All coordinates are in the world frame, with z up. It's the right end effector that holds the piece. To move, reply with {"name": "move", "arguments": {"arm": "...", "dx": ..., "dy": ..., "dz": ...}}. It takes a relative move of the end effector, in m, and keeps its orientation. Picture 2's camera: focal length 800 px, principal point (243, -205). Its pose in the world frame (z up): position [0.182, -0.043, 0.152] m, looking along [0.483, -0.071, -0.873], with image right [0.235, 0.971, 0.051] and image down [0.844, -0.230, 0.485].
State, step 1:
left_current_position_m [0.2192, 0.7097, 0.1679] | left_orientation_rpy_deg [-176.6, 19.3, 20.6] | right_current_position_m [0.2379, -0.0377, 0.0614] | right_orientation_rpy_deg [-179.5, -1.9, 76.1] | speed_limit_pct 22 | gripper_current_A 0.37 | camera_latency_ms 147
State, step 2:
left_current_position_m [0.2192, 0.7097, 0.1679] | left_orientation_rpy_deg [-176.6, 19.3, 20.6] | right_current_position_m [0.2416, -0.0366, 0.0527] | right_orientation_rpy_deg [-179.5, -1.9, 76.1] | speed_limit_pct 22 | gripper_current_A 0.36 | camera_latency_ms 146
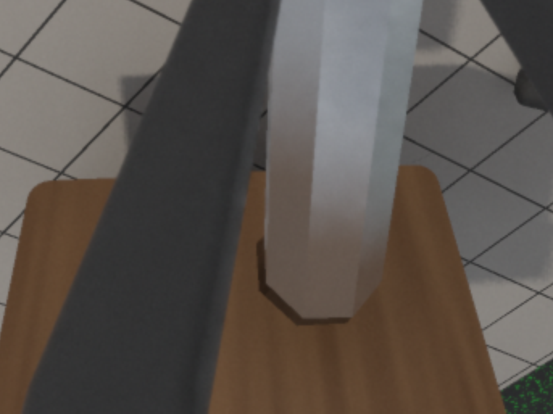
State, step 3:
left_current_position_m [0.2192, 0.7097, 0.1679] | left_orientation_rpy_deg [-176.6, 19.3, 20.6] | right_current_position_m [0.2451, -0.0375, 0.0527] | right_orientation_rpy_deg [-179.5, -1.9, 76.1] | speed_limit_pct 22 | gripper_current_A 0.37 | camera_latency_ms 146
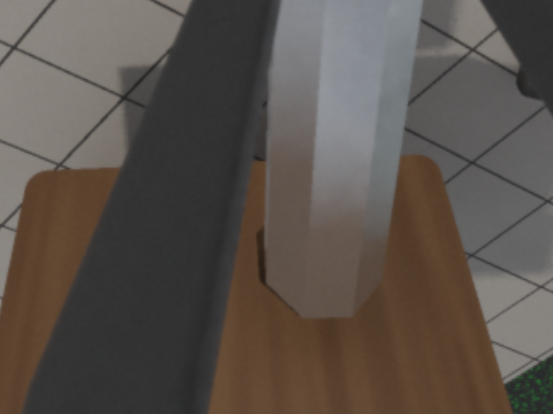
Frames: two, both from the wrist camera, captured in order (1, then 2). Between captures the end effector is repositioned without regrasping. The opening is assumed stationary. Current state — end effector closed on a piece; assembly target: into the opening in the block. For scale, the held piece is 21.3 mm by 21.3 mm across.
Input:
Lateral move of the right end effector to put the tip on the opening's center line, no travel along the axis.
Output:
{"name": "move", "arguments": {"arm": "right", "dx": 0.0000, "dy": 0.0001, "dz": -0.0068}}
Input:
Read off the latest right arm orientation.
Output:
[-179.5, -1.9, 76.1]
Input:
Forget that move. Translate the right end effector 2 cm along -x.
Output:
{"name": "move", "arguments": {"arm": "right", "dx": -0.0200, "dy": 0.0000, "dz": 0.0000}}
